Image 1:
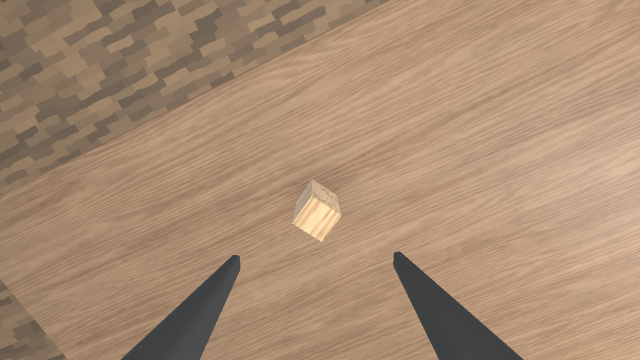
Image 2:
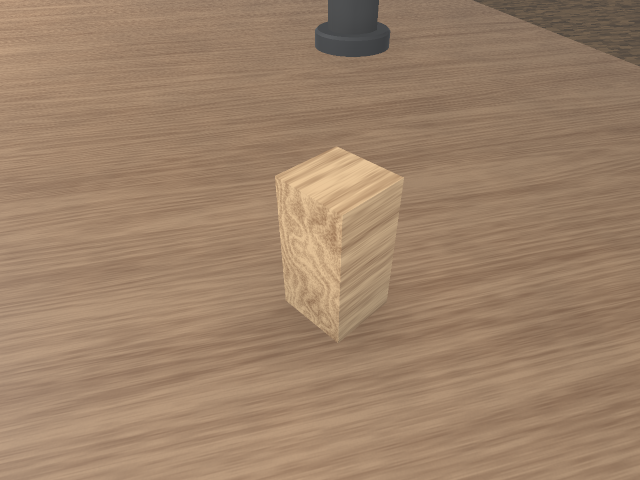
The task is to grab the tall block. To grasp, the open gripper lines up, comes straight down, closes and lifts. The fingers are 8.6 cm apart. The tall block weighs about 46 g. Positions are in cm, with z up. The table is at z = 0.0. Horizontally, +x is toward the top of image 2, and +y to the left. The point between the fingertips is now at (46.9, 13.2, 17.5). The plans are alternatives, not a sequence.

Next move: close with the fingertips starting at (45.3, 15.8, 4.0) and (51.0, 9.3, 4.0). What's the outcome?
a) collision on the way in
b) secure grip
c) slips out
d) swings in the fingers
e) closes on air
b

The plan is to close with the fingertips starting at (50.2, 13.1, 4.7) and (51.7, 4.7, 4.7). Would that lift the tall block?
No.

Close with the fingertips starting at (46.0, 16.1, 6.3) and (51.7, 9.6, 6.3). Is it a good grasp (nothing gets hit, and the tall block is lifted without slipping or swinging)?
Yes

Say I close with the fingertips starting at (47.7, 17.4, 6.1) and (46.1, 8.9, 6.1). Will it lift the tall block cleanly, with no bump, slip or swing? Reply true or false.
false

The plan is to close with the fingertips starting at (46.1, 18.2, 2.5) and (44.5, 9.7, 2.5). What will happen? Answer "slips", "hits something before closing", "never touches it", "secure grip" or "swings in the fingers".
never touches it

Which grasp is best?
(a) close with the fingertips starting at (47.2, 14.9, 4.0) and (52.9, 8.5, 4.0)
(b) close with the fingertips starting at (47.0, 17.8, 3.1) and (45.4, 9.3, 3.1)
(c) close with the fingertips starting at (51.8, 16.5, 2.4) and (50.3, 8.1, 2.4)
(a)

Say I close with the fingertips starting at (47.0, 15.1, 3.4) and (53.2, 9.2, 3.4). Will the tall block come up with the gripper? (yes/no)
yes

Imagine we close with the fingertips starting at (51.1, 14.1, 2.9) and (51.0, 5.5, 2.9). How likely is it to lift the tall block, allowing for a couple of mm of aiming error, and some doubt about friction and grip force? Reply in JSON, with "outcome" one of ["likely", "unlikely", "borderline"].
{"outcome": "unlikely"}

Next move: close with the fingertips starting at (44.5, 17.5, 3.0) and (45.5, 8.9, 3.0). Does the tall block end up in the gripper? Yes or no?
No
